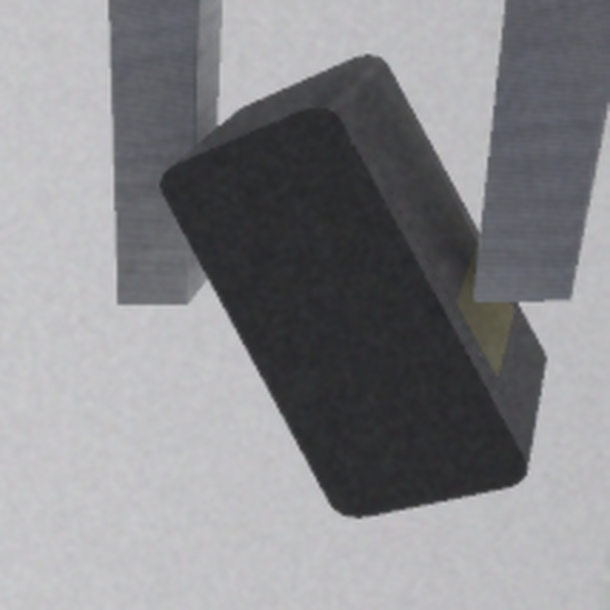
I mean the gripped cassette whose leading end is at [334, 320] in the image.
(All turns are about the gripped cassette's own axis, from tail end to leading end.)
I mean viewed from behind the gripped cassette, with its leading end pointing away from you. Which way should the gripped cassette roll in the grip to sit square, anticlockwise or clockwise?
anticlockwise
